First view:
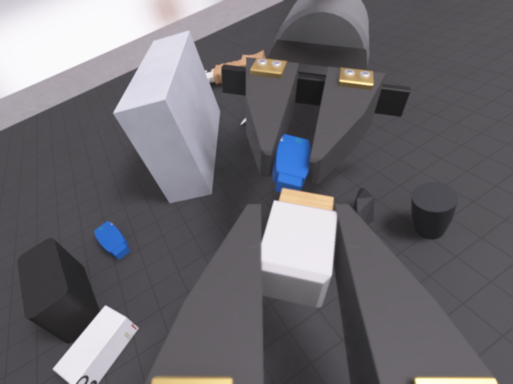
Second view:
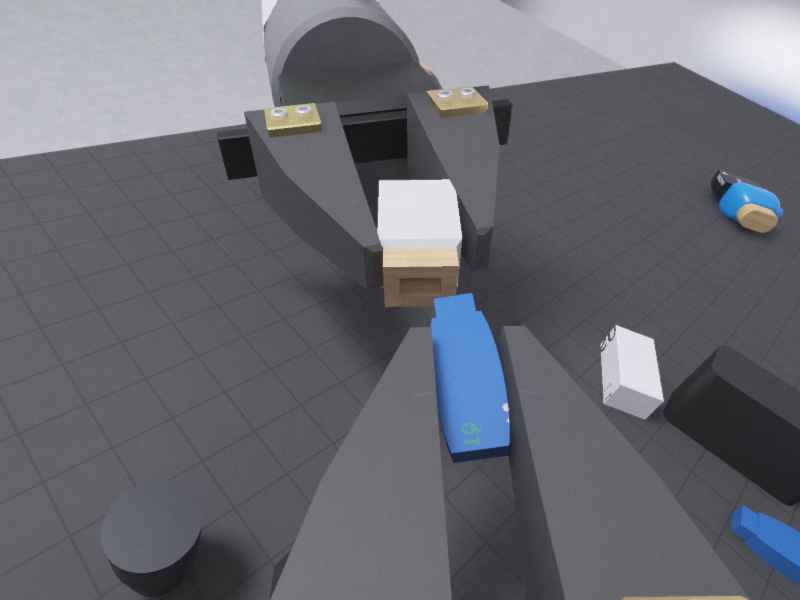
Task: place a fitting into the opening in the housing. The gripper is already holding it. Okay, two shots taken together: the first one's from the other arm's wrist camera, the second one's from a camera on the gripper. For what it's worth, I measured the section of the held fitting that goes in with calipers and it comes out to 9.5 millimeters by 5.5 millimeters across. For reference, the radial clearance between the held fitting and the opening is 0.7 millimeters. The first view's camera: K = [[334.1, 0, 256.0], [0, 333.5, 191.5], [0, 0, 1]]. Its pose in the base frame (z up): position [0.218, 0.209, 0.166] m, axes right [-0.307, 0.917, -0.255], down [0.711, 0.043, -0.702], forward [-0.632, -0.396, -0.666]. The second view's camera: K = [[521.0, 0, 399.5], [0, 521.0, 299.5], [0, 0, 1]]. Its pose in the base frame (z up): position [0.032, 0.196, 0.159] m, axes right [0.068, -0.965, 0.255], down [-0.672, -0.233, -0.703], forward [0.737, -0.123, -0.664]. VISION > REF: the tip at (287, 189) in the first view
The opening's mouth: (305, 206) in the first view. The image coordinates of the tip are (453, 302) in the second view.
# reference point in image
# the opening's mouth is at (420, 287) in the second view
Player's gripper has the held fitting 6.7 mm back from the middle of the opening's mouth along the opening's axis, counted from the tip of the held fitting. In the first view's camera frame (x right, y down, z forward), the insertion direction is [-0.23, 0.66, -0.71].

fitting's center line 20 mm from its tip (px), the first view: (291, 162)
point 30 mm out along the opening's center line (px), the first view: (313, 160)
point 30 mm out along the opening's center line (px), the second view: (424, 384)
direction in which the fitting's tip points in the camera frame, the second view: [-0.08, -0.80, 0.60]
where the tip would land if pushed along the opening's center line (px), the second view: (451, 282)
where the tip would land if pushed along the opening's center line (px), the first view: (284, 200)
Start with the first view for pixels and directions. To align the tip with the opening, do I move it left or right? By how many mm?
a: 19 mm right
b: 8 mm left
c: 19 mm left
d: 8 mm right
d
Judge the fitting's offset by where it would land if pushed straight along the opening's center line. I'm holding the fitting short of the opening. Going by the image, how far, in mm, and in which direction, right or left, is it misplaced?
8 mm, left
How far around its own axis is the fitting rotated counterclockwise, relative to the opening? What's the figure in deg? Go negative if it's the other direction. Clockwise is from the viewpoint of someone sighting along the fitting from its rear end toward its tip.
8
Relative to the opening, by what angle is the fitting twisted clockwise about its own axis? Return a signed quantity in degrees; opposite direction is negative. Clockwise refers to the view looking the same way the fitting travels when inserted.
-8
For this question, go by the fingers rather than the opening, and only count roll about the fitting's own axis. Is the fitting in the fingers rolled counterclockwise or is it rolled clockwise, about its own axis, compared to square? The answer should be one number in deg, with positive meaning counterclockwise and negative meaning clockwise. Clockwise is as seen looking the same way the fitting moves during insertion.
8
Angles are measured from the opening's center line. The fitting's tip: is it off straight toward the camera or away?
Toward, by 6°.
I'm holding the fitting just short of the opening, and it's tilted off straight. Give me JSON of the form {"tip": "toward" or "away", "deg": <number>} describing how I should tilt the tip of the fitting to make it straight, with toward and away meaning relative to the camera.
{"tip": "away", "deg": 6}
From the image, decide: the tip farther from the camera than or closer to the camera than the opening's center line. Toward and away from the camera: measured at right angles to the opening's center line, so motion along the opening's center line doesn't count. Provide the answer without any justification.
closer
